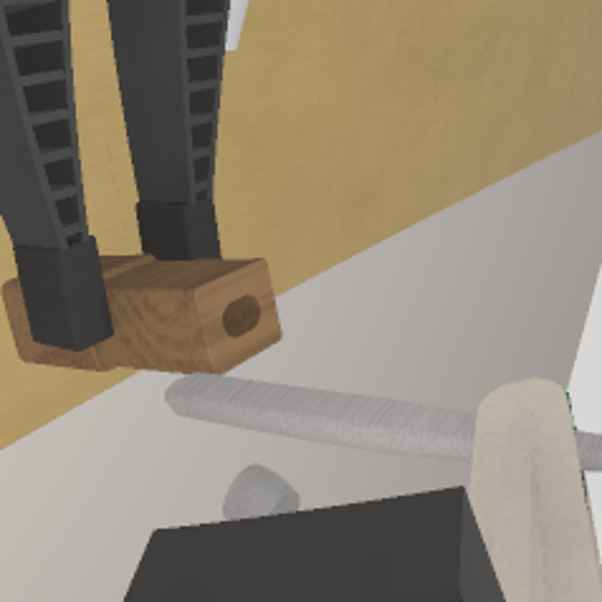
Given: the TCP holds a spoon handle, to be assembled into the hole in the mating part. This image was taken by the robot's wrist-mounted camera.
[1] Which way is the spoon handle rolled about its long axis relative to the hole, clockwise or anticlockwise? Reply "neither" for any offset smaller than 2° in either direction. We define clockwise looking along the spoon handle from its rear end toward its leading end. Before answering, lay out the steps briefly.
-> Across its leading end, its midline runs from (171,383) to (178,398)
Matched to the hole, that would run from (173,382) to (177,399)
So it's rolled about 11° anticlockwise
=> Anticlockwise
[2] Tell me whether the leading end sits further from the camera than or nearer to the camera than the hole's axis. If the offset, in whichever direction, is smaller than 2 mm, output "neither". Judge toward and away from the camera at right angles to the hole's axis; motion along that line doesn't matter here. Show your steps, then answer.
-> Leading end at (175,391), hole at (242,316)
Gap along the axis ≈ 2.1 mm
Pushed straight in, it lands at (167,390)
Its miss has a component of 69.8 px nearer to the camera
Scale that way ≈ 3.69 px/mm
Offset = 69.8 / 3.69 = 18.9 mm
=> Nearer
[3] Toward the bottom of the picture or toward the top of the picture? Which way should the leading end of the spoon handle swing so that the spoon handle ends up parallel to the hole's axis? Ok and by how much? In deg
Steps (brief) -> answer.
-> Leading end at (175,391)
50 mm back along its center line: (407,428)
If it were straight, that would be at (409,416)
The difference has a component of 12.3 px toward the bottom of the picture
At about 6.84 px/mm, that's 12.3 / 6.84 = 1.8 mm
Its rear end leans asin(1.8 / 50) = 2° that way, so its leading end points toward the top of the picture
=> 2° down
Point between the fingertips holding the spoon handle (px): (531,420)
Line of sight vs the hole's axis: 47°
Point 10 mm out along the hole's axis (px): (279,317)
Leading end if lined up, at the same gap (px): (249,316)
